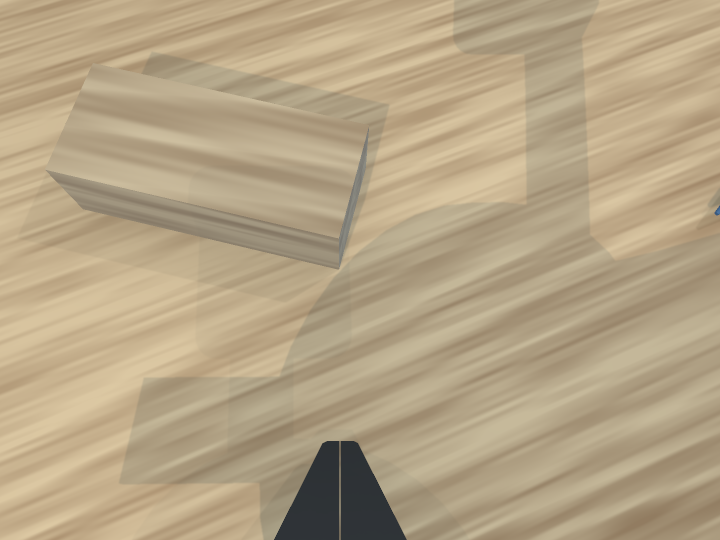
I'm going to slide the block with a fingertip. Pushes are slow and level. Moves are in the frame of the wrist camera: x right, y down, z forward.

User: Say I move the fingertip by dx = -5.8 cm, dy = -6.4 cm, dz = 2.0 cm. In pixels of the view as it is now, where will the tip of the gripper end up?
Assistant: (110, 164)

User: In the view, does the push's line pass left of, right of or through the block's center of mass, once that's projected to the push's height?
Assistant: Left of it

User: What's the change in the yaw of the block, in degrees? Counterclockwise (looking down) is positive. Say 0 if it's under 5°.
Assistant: -16

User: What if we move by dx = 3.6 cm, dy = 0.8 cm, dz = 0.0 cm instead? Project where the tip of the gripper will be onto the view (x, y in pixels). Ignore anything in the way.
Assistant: (504, 483)

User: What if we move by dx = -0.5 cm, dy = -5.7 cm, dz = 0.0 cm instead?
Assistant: (317, 184)

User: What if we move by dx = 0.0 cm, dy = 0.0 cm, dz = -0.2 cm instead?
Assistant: (339, 450)

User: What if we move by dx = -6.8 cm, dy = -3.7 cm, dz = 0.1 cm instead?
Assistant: (30, 274)
